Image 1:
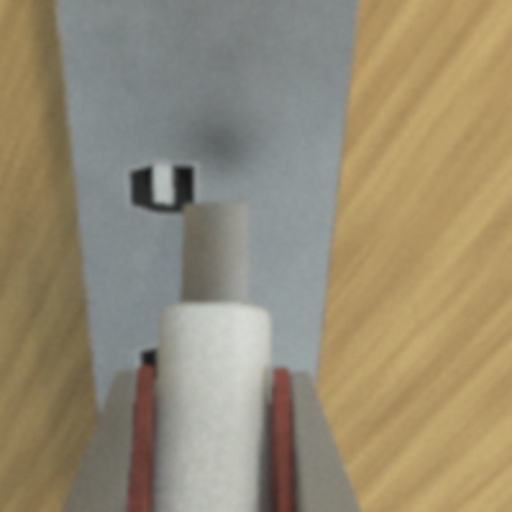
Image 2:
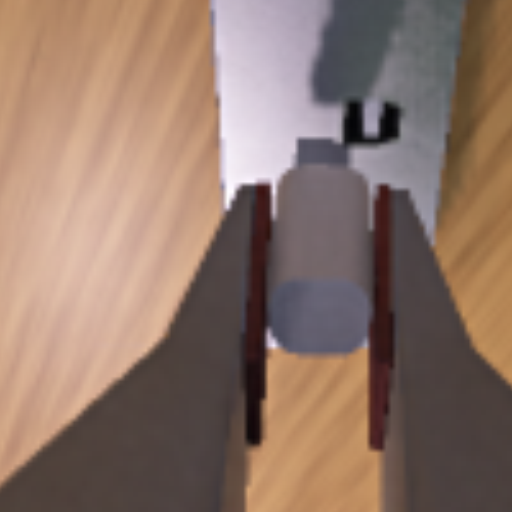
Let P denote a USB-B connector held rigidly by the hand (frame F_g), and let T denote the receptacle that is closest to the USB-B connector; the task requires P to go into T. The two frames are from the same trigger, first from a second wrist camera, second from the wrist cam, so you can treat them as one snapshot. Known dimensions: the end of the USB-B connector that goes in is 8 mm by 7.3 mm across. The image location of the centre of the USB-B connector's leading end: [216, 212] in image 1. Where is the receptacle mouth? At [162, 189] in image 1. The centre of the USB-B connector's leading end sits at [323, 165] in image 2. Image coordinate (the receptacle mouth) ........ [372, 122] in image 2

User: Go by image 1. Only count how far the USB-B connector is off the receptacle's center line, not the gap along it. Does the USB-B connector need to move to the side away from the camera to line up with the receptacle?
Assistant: Yes
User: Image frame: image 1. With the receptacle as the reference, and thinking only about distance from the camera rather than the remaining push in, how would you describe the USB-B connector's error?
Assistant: Closer to the camera than the target
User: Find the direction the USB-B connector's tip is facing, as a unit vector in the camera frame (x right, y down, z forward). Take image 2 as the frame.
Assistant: [0.02, -0.49, 0.87]
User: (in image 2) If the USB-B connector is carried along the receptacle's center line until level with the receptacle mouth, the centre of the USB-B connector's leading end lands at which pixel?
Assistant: [323, 135]
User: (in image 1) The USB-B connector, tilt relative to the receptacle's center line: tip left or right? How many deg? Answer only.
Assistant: left, 3°
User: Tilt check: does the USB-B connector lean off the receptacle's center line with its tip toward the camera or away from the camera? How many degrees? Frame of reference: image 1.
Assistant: toward, 22°
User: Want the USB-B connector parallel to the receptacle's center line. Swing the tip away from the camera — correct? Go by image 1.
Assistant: yes
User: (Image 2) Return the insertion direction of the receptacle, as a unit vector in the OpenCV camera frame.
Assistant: [0.00, -0.78, 0.63]
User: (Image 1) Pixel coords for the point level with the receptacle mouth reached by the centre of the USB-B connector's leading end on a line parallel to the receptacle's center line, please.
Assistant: [218, 176]
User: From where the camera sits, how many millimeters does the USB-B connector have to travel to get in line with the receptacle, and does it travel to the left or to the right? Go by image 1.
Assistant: 7 mm, to the left
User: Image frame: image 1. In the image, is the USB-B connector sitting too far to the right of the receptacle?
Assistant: Yes
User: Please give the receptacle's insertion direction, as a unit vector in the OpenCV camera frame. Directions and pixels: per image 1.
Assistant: [0.04, -0.63, 0.78]
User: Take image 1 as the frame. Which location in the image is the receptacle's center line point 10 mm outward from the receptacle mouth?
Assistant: [155, 253]
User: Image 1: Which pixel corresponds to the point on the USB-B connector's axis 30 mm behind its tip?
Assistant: [212, 491]
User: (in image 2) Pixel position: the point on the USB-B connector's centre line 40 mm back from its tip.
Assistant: [319, 310]
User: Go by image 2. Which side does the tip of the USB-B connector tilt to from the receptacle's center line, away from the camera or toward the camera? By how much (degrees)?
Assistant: away, 22°
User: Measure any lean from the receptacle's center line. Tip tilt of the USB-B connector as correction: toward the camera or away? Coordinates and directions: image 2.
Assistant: As correction, the tip should be tilted 22° toward the camera.
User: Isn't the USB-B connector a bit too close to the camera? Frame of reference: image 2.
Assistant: No
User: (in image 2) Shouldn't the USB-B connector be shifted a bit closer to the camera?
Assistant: Yes
